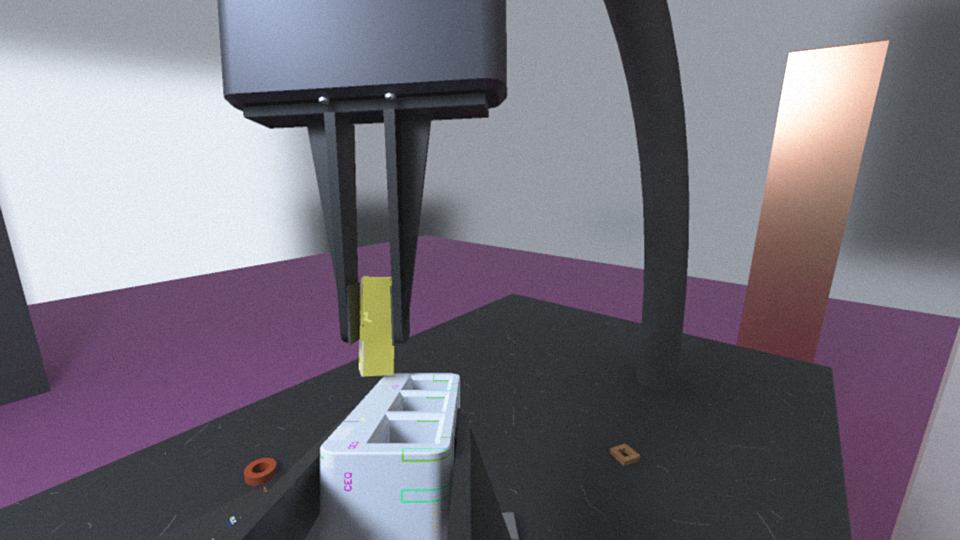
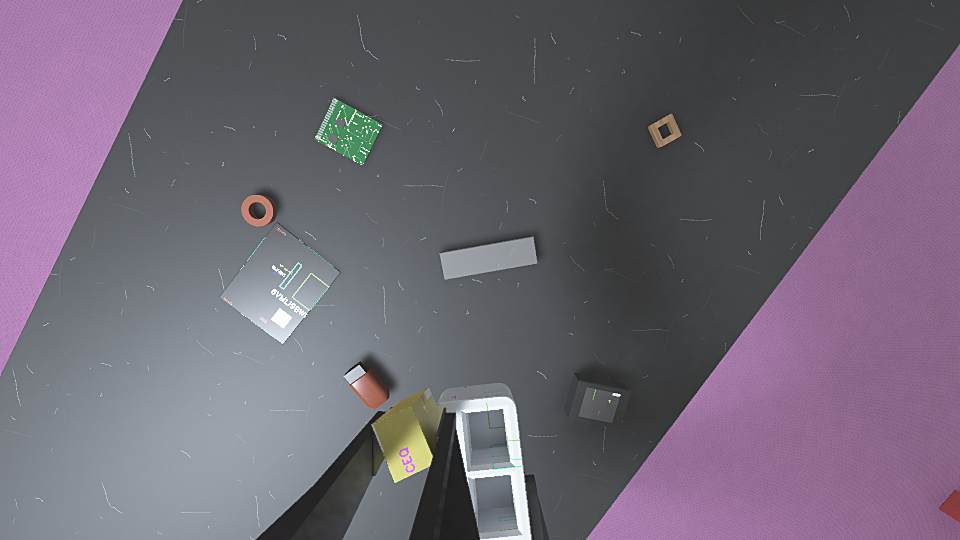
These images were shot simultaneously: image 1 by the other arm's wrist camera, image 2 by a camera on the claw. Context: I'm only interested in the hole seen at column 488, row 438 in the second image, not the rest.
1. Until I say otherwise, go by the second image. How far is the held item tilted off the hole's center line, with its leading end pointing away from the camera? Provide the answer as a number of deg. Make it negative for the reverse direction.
+3
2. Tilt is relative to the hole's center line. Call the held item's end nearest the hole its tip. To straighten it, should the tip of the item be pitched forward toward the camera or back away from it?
The tip should be pitched forward toward the camera.
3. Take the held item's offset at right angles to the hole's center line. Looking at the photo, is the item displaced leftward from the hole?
Yes
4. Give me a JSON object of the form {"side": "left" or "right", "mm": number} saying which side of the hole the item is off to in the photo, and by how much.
{"side": "left", "mm": 34}
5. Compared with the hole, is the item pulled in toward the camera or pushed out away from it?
Pulled in
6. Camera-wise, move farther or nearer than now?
Farther
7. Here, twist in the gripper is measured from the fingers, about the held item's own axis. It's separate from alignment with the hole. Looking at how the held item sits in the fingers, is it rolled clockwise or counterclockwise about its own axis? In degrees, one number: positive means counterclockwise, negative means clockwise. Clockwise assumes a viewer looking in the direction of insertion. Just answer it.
+25
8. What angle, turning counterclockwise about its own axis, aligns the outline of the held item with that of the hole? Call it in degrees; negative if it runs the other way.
-19
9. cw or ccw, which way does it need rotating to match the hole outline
cw
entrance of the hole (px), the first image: (428, 382)
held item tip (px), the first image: (375, 372)
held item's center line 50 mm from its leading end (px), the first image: (377, 281)
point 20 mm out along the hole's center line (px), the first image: (428, 343)
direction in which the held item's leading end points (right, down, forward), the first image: [0.00, 1.00, -0.07]
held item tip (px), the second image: (422, 415)
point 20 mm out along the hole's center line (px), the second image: (488, 451)
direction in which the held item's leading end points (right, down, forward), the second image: [0.02, 0.15, 0.99]
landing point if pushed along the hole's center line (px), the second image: (423, 414)
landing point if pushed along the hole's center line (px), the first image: (375, 375)
